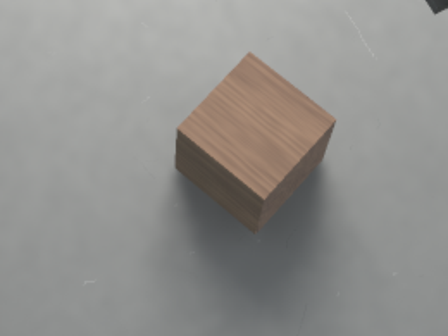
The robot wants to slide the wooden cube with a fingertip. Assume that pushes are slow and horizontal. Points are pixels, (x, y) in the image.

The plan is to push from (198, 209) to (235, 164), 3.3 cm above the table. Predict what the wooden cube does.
It slides along with almost no turn.
